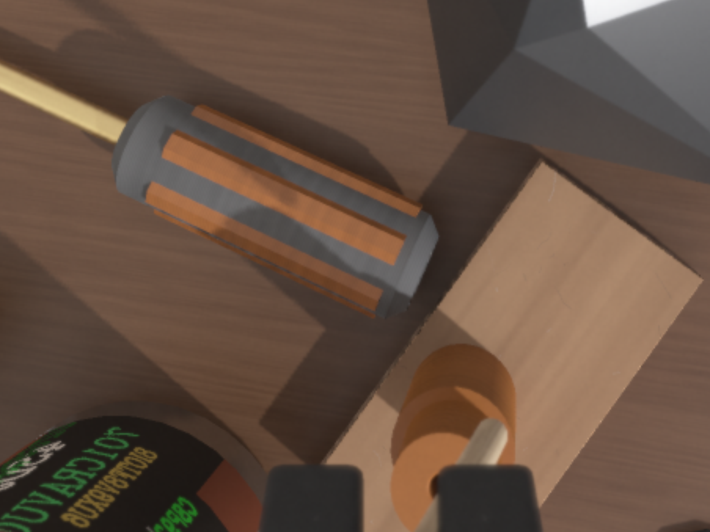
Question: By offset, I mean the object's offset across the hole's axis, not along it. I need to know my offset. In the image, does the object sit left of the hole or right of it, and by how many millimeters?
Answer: Right of it, 5 mm
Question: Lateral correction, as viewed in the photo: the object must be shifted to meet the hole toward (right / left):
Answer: Left
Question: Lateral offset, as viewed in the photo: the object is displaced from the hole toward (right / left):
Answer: Right
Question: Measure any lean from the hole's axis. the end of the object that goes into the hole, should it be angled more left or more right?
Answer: left
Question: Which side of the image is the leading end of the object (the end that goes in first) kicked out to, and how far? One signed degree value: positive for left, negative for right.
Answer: -9°
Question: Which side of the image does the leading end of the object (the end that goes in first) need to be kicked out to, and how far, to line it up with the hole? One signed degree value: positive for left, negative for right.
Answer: 9°
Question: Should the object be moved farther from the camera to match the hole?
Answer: Yes
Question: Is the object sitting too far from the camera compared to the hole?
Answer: No
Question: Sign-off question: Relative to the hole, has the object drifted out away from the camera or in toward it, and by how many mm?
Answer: In toward the camera, 10 mm
